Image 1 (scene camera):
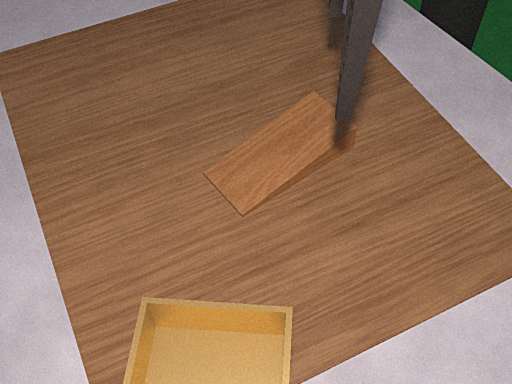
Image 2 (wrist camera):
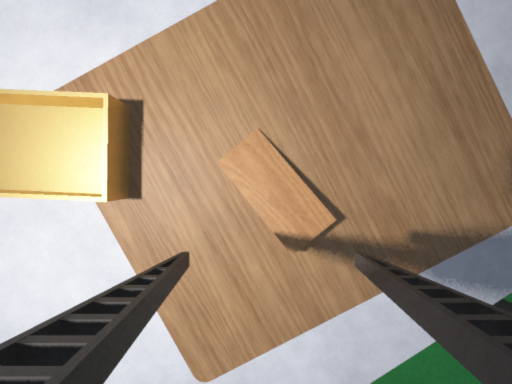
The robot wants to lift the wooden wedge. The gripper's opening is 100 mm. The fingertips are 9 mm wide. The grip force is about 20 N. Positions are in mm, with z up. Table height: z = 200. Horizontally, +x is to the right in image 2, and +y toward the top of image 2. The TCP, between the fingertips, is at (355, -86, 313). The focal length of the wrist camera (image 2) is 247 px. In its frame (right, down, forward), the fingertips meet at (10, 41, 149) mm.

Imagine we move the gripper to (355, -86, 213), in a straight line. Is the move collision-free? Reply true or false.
false
